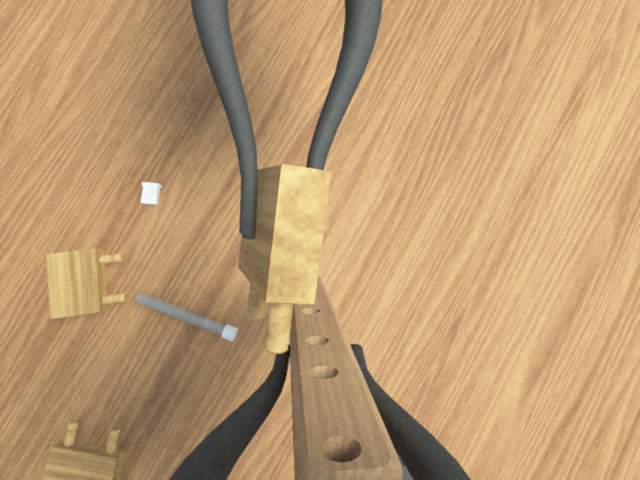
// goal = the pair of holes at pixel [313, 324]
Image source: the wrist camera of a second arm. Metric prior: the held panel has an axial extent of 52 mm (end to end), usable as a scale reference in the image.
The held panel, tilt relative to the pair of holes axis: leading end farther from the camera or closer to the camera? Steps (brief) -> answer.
If it were straight, the held panel would be seen about 70° from end-on
It's seen about 71° from end-on
Its back end leans 71 - 70 = 1° farther from the camera, so its leading end points closer to the camera
Final answer: closer
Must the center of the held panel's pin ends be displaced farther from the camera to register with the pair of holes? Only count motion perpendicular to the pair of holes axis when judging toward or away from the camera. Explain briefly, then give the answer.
Leading end at [264, 332], pair of holes at [313, 324]
Gap along the axis ≈ 0.6 mm
Pushed straight in, it lands at [264, 333]
Its miss has a component of 8.1 px closer to the camera
Scale that way ≈ 1.03 px/mm
Offset = 8.1 / 1.03 = 7.9 mm
Final answer: yes
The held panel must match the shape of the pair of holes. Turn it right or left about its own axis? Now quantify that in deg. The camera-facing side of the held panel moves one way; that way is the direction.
15° left
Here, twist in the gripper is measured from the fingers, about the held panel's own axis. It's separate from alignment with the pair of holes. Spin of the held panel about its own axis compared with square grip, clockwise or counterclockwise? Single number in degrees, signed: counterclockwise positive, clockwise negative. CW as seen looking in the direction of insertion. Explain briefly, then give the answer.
Across its leading end, its midline runs from [254, 331] to [274, 332]
Square in the fingers, that would run from [254, 331] to [274, 332]
So it's rolled about 0°
Final answer: 0
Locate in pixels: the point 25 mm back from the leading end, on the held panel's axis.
[273, 256]
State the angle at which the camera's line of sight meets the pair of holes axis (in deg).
71
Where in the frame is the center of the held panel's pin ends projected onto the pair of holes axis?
[313, 322]
